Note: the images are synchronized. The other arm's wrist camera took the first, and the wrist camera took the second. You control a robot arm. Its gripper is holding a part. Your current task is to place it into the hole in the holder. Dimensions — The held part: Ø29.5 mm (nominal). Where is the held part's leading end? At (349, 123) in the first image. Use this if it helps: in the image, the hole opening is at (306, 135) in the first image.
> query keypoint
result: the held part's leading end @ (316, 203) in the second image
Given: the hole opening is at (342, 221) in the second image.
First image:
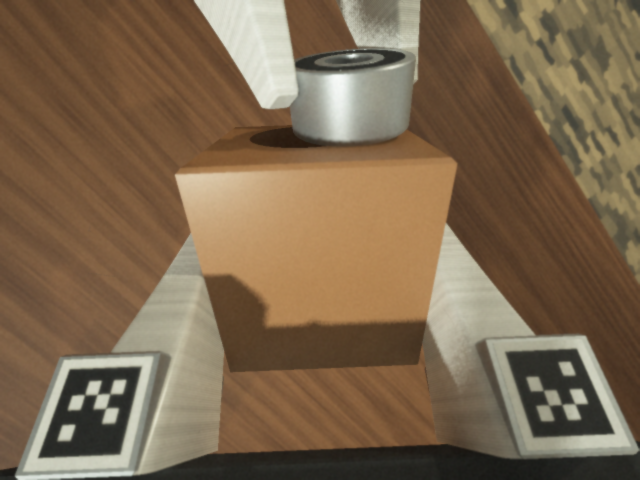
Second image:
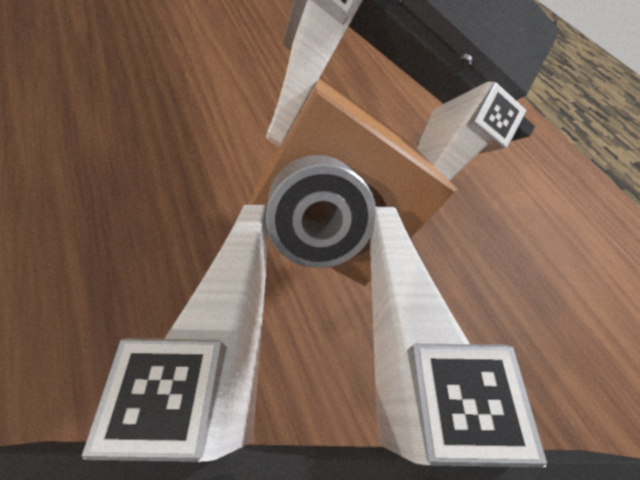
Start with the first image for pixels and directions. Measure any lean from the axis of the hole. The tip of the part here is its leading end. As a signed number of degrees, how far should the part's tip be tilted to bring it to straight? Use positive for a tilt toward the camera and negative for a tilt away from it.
+10°
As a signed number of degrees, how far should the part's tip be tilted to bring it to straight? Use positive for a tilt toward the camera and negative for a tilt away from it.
+10°
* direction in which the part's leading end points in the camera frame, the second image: [-0.13, -0.42, 0.90]
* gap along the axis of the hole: 2.7 mm
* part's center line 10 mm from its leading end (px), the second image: (320, 215)
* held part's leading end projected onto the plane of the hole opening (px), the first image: (349, 134)
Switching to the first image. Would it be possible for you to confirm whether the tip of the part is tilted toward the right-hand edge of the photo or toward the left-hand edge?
It is tilted toward the right-hand edge.
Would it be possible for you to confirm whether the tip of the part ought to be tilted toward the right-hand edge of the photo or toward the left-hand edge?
It ought to be tilted toward the left-hand edge.
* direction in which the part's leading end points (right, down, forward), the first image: [0.08, 0.77, 0.63]
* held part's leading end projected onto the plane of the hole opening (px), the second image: (316, 200)
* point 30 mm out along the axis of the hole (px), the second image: (349, 279)
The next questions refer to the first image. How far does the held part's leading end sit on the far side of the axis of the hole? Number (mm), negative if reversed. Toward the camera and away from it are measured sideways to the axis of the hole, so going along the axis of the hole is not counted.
-1.1
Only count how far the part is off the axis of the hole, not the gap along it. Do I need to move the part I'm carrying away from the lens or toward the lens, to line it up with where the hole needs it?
I need to move it away from the lens.
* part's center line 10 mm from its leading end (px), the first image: (349, 80)
